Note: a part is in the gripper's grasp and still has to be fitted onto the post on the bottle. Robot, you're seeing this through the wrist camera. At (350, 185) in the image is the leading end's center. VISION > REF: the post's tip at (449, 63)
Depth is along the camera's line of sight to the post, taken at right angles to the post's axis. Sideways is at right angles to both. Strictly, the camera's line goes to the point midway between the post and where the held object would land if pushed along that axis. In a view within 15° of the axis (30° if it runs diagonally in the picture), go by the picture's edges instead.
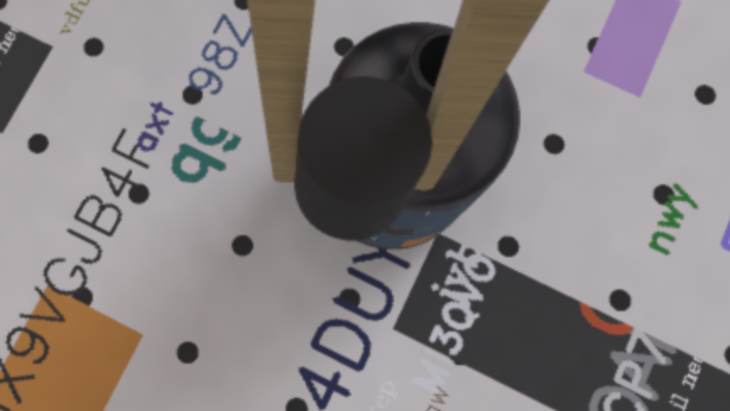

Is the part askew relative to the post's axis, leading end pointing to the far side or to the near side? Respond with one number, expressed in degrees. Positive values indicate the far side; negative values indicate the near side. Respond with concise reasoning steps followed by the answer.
If it were straight, the part would be seen about 14° from end-on
It's seen about 15° from end-on
Its rear end leans 15 - 14 = 1° to the far side, so its leading end points to the near side
Answer: -1
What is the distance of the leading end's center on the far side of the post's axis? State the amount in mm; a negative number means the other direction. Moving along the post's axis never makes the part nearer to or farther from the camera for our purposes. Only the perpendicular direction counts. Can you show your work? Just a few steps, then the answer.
Leading end at (350, 185), post at (449, 63)
Gap along the axis ≈ 9.5 mm
Pushed straight on, it lands at (345, 197)
Its miss has a component of 166.1 px to the near side
Scale that way ≈ 5.15 px/mm
Offset = 166.1 / 5.15 = 32.3 mm
Answer: -32.3
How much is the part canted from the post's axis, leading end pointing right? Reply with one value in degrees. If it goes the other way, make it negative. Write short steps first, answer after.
Leading end at (350, 185)
20 mm back along its center line: (360, 152)
If it were straight, that would be at (363, 155)
The difference has a component of 3.2 px left
At about 6.59 px/mm, that's 3.2 / 6.59 = 0.5 mm
Its rear end leans asin(0.5 / 20) = 1° that way, so its leading end points right
Answer: 1
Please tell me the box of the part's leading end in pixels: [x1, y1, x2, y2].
[294, 131, 407, 241]
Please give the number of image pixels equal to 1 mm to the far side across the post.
5.0
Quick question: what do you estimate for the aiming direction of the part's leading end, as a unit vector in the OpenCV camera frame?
[0.04, 0.26, 0.96]
